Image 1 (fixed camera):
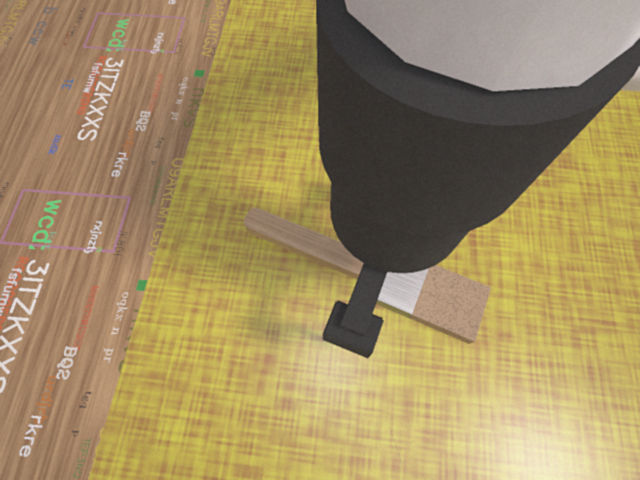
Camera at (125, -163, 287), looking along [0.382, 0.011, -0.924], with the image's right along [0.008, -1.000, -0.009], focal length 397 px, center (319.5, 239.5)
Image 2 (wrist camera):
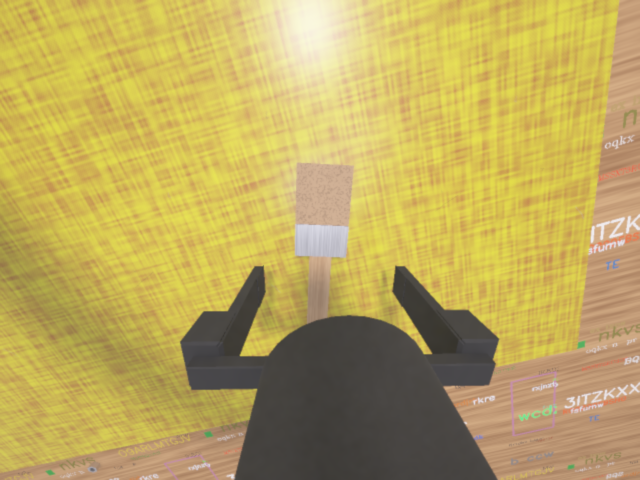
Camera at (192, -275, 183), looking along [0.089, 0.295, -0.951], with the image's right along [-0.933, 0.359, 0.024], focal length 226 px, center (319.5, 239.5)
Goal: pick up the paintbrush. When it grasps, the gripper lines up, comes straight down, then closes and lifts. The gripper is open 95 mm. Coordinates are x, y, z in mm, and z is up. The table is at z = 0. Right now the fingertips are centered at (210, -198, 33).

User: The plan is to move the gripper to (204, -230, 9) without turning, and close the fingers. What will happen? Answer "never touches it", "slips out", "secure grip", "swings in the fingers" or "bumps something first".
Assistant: secure grip
